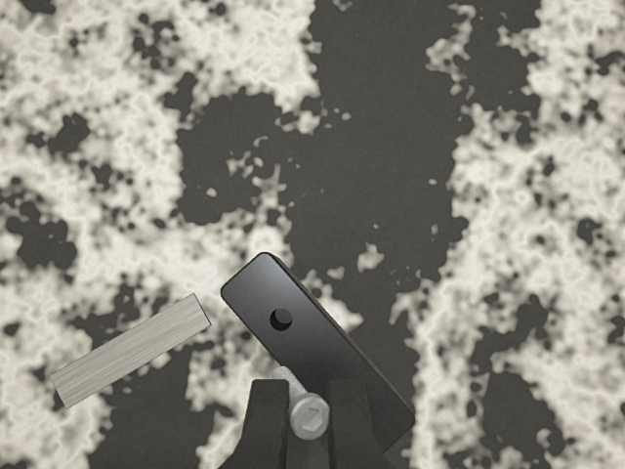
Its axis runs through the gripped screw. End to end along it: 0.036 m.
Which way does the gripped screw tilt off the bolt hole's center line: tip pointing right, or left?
left
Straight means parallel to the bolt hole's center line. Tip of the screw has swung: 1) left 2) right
1
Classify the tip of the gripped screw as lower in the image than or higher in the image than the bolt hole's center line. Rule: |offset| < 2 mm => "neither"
lower
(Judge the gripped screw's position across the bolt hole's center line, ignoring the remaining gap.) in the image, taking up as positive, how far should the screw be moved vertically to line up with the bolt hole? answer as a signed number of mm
+15 mm
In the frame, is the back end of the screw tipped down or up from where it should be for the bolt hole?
down
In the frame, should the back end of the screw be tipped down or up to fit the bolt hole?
up
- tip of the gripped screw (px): (281, 375)
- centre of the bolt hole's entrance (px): (281, 319)
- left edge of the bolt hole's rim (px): (269, 319)
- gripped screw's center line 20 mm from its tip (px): (295, 396)
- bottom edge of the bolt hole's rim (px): (280, 331)
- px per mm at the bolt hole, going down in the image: 3.1
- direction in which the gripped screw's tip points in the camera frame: [-0.25, 0.05, 0.97]
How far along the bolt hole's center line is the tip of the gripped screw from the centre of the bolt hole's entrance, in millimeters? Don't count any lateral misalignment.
Unclear when looking along the axis: probably 8 to 24 mm. A look from the side would help.
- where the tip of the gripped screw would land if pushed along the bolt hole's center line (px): (283, 367)
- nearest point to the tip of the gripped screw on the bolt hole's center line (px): (278, 323)
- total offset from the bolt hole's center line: 16 mm
